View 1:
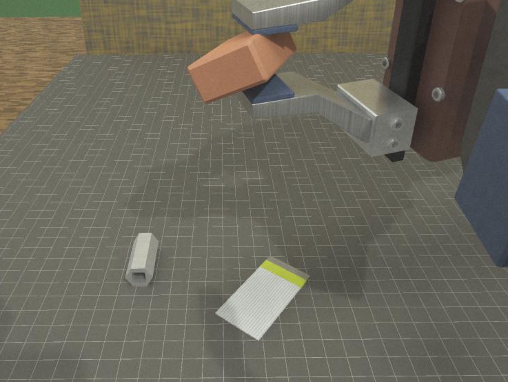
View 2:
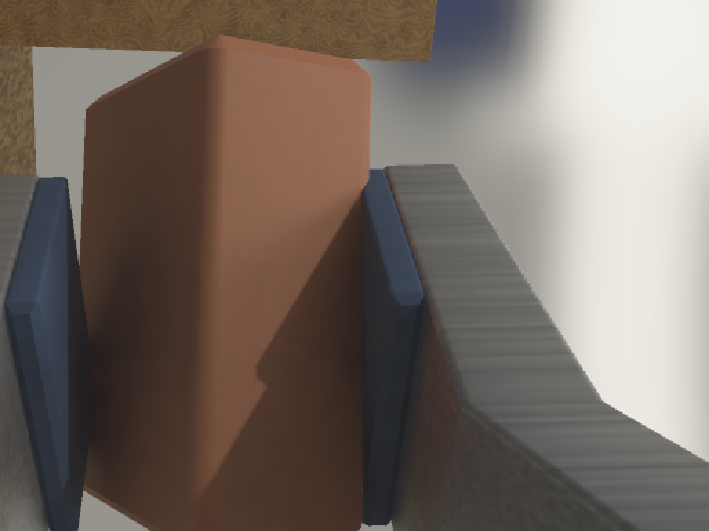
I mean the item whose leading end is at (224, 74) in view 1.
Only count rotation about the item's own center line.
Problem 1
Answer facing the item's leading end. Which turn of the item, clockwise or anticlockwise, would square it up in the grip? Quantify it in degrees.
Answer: clockwise, 28 degrees
